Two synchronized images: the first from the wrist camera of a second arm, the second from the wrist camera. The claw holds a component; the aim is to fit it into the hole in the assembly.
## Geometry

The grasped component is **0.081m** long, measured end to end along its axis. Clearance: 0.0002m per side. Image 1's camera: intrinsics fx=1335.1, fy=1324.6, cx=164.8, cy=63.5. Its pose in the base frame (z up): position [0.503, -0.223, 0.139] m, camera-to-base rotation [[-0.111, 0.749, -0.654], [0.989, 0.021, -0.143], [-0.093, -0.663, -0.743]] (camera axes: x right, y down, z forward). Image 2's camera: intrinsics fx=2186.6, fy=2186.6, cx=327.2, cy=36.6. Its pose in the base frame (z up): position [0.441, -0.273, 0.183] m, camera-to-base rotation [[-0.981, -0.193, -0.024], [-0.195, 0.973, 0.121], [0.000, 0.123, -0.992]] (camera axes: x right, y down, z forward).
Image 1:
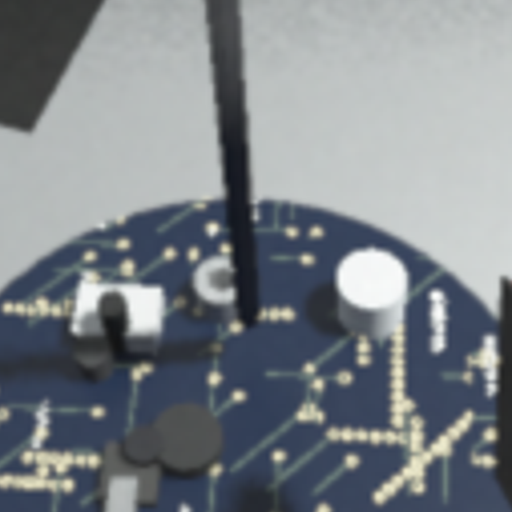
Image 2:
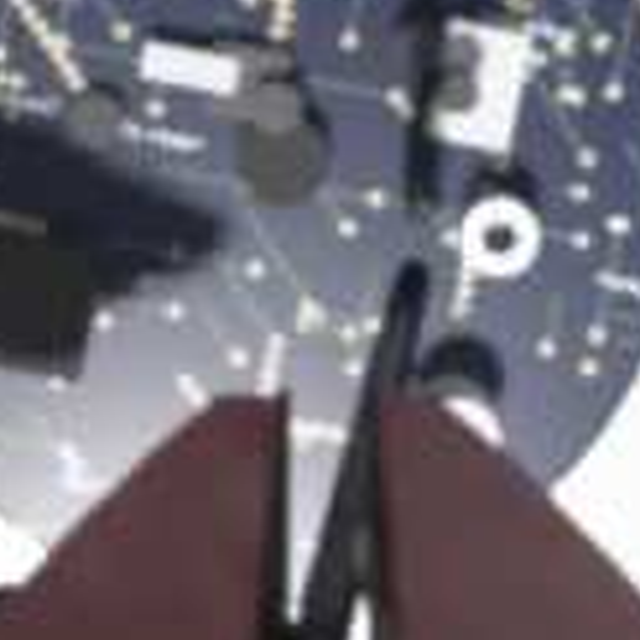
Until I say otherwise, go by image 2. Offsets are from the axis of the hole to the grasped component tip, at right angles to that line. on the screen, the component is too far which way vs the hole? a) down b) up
a
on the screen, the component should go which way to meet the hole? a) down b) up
b
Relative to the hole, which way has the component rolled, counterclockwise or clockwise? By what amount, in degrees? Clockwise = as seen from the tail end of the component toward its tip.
Can't tell exactly from this view: somewhere between 22° clockwise and 11° counterclockwise. I'd look again from closer, or from another side.
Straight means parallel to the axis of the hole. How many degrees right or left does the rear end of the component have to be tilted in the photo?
6° right.
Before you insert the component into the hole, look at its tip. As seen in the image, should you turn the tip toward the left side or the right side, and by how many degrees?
The left side, 6 degrees
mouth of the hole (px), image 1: (221, 279)
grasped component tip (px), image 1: (248, 317)
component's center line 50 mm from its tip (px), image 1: (227, 49)
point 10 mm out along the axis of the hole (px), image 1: (215, 230)
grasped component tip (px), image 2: (414, 274)
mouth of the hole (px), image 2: (499, 237)
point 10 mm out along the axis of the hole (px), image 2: (509, 265)
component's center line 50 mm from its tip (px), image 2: (363, 472)
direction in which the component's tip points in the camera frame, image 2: [0.10, -0.12, 0.99]
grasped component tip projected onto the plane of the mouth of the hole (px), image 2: (412, 267)
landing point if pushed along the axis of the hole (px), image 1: (250, 330)
